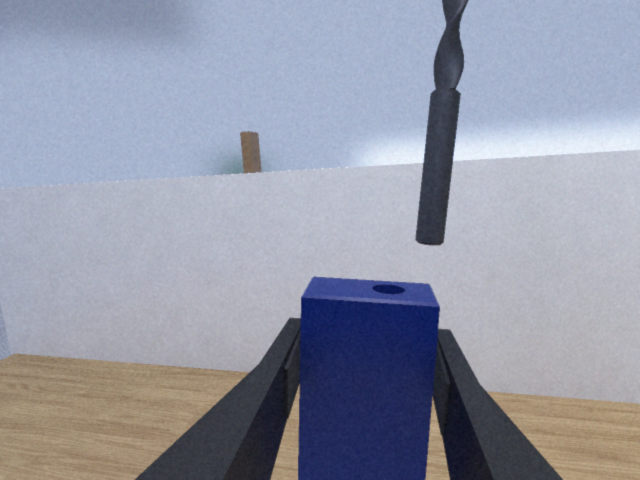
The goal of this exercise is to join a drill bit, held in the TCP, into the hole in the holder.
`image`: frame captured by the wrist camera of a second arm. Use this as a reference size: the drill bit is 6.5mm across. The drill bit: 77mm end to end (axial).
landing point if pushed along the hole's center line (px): x=425, y=286
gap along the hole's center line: 10.5 mm

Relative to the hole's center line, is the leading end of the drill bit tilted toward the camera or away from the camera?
toward

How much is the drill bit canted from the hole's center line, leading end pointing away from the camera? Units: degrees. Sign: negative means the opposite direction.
-3
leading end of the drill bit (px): x=429, y=243
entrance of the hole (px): x=388, y=289

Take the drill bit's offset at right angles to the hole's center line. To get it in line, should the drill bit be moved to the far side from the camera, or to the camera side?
To the camera side, 4.5 mm.

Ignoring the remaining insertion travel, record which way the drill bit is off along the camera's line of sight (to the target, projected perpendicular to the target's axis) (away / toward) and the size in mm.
Away, 4.5 mm

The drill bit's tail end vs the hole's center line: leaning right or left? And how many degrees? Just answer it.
right, 2°

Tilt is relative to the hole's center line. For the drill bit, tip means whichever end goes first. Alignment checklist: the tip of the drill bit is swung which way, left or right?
left
